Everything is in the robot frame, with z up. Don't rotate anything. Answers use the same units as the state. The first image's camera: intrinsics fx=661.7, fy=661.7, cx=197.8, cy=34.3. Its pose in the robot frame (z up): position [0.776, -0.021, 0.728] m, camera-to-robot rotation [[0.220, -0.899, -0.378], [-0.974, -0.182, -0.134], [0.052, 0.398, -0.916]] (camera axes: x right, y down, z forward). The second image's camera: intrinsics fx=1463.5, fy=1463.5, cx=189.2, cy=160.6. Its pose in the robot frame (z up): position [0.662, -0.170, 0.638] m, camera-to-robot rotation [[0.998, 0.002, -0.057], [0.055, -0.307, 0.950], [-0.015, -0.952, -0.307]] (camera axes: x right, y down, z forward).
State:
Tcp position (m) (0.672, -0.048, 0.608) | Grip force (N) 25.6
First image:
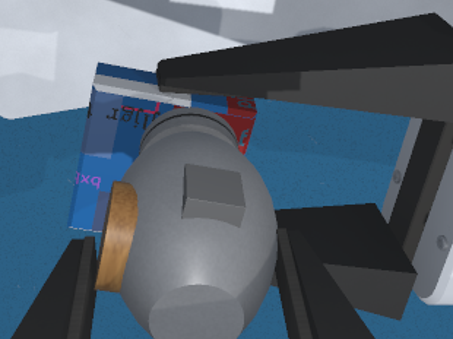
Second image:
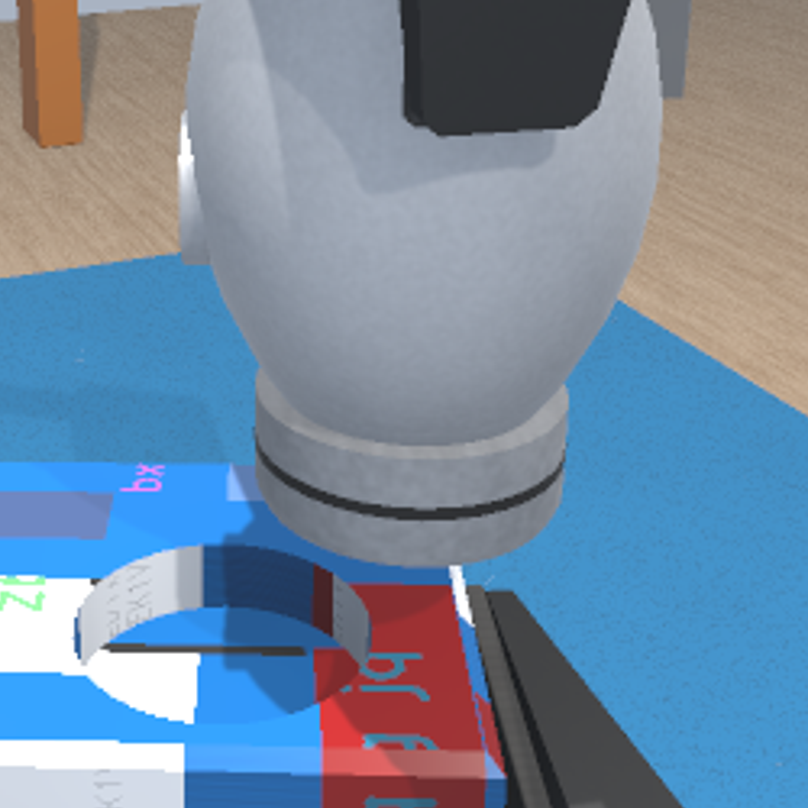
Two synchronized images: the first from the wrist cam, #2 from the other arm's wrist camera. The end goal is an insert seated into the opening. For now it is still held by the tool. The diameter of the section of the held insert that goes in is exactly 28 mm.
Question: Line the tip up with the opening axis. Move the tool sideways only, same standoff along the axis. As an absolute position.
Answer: (0.655, -0.050, 0.608)

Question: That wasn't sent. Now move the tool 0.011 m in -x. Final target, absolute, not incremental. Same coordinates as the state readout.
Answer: (0.661, -0.048, 0.608)
